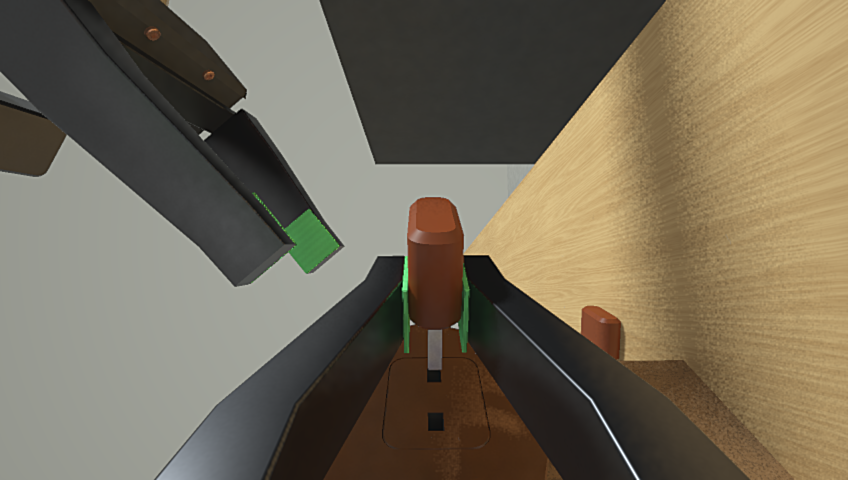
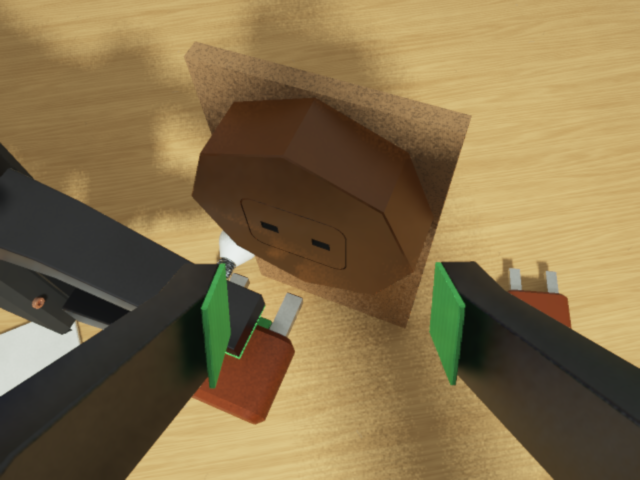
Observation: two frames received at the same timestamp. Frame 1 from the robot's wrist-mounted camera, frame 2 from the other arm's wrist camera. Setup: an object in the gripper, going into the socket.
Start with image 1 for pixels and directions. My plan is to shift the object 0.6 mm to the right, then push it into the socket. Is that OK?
Yes. It's already straight, so go ahead.
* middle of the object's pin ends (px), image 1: (433, 342)
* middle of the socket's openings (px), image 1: (434, 396)
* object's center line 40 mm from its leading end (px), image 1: (434, 230)
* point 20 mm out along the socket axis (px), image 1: (435, 350)
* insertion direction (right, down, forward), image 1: [0.00, 0.93, 0.37]
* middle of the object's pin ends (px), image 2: (268, 286)
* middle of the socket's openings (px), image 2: (294, 235)
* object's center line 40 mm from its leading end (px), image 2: (218, 388)
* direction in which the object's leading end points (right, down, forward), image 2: [0.38, -0.82, 0.43]
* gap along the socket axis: 23.5 mm
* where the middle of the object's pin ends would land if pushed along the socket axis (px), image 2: (294, 235)
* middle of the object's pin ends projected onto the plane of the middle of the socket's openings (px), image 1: (433, 396)
